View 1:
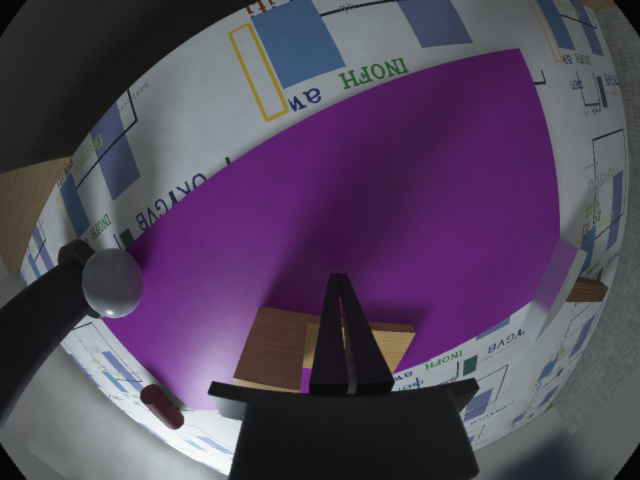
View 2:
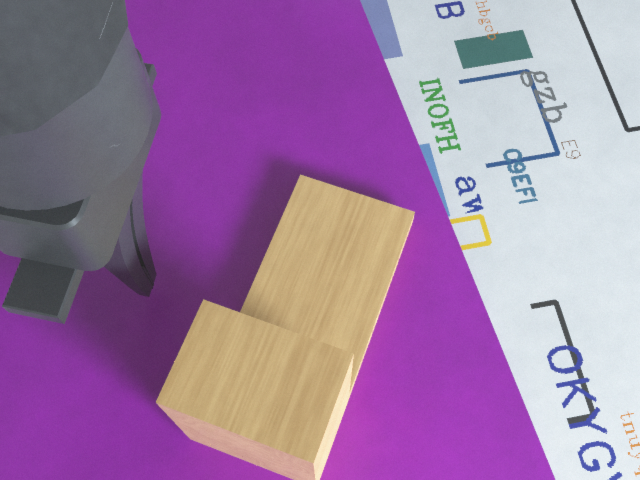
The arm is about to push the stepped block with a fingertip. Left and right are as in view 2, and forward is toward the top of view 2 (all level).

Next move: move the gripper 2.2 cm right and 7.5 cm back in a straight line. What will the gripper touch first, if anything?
The stepped block
